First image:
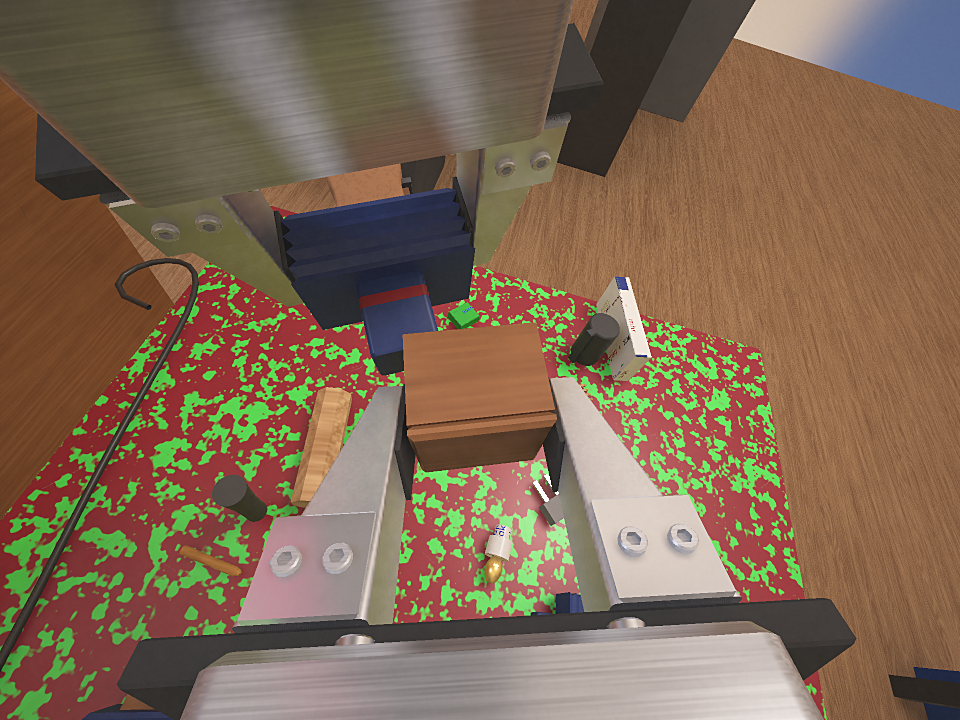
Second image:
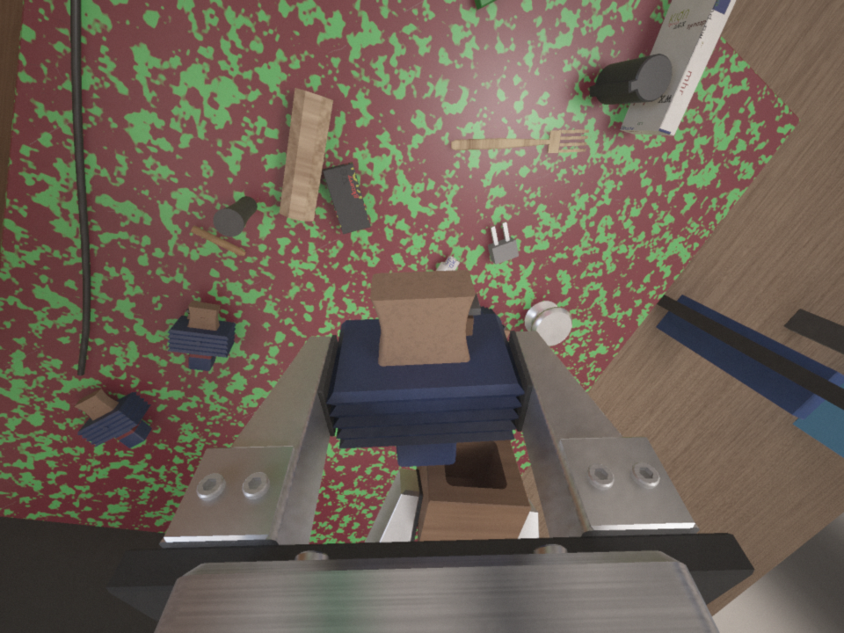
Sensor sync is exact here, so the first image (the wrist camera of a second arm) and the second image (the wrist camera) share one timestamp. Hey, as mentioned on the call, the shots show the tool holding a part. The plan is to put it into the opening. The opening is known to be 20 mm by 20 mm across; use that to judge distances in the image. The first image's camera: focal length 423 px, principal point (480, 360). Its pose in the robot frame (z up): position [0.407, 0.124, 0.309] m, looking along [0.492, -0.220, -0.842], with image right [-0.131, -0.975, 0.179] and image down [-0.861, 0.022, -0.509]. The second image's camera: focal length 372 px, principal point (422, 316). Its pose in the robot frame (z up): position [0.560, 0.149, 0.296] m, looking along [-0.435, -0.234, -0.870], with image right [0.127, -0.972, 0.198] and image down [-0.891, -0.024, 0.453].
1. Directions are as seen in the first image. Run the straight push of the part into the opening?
Not yet. Tilt the part's tail end 9° to the right and 9° away from the viewer, pivoting on its tip. Move the part 16 mm to the right and 4 mm toward the viewer. Then push it straight in.
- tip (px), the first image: (409, 360)
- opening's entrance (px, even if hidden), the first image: (469, 358)
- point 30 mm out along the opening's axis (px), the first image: (458, 269)
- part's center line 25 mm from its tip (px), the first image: (390, 281)
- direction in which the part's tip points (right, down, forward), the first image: [0.27, 0.92, -0.28]
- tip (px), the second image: (425, 441)
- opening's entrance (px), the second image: (472, 461)
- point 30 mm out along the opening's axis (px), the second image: (493, 392)
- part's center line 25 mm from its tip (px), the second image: (424, 392)
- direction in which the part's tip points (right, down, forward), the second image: [0.02, 0.78, 0.62]
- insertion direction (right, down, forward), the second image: [-0.14, 0.87, 0.48]
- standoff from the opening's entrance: 3 mm
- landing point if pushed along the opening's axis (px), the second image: (423, 448)
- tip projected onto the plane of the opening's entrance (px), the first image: (409, 370)

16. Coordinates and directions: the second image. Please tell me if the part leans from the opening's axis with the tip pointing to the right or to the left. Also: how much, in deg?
6° right

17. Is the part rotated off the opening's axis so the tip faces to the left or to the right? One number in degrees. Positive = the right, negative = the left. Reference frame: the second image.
6

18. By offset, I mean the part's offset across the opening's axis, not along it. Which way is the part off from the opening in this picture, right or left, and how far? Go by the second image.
Left, 17 mm

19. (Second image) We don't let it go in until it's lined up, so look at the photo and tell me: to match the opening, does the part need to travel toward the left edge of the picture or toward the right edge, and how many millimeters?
Toward the right edge, 17 mm
